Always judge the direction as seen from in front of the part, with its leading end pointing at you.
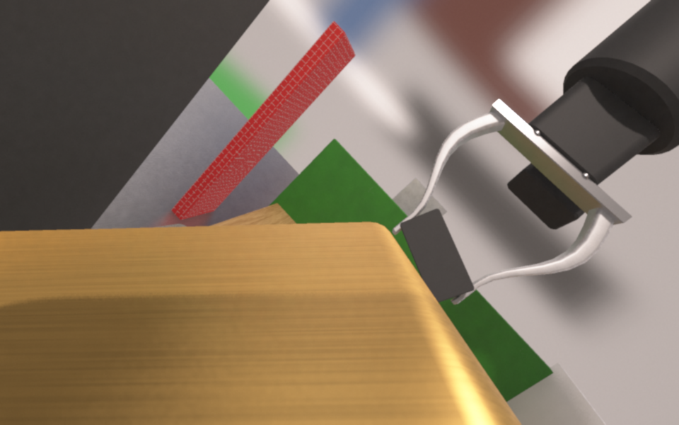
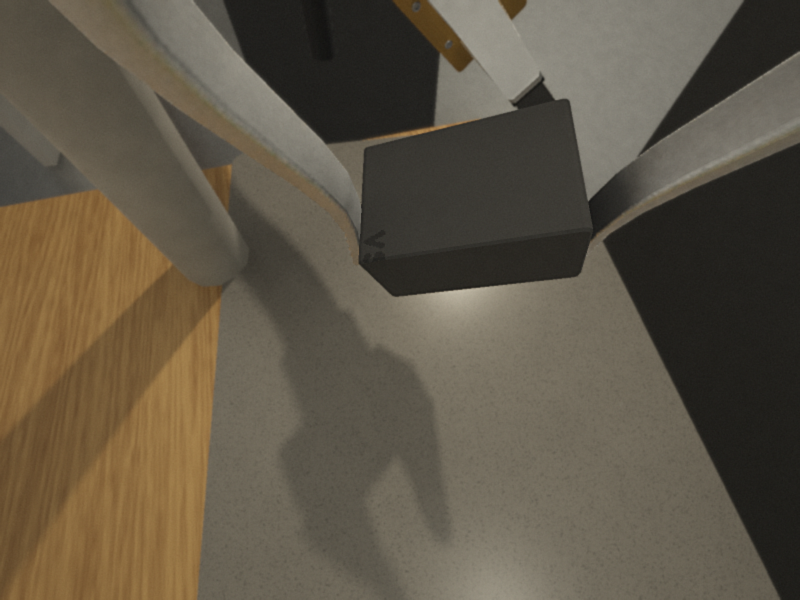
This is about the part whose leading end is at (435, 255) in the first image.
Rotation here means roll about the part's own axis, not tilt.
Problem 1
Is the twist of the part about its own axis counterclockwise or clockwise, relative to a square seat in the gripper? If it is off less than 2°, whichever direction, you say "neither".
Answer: clockwise
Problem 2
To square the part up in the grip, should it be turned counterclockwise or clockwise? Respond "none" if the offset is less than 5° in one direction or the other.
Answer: counterclockwise
